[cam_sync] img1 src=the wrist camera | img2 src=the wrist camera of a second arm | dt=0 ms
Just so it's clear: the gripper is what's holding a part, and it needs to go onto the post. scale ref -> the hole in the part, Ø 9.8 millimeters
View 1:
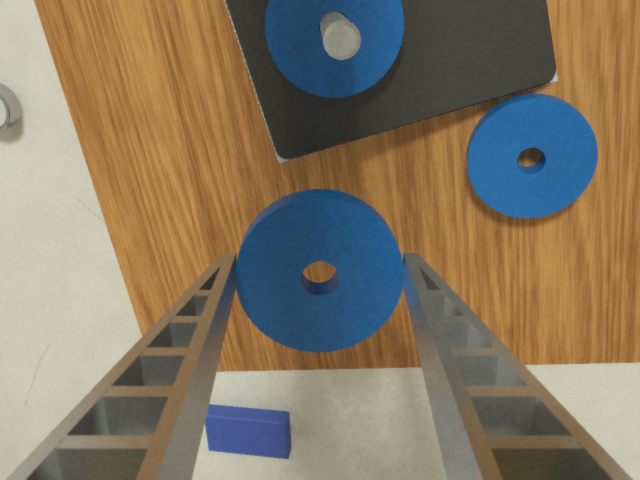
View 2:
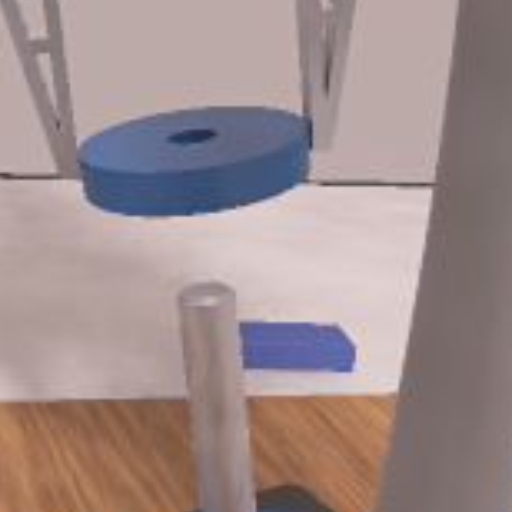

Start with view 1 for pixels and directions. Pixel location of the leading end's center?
(318, 266)

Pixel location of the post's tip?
(342, 40)

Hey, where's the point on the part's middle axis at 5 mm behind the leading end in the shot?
(319, 273)

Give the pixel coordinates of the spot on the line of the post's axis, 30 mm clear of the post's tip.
(349, 53)

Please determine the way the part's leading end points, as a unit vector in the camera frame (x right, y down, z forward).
[-0.04, -0.35, 0.94]

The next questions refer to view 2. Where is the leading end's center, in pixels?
(197, 179)

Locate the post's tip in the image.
(205, 289)

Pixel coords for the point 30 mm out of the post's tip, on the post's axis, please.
(185, 92)

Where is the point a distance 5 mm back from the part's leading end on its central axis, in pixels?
(194, 154)

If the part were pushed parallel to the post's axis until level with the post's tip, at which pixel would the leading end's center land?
(198, 188)

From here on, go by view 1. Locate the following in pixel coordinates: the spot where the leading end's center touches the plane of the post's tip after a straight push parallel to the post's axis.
(318, 263)

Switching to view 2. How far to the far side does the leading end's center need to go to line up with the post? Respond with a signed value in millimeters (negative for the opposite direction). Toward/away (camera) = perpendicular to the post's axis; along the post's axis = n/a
-59

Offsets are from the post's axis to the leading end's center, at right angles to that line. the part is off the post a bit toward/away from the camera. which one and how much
away, 59 mm

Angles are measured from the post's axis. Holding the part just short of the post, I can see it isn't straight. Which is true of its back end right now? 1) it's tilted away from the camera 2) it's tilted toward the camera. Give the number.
2

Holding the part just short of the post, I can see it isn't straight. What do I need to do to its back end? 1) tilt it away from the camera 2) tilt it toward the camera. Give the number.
1
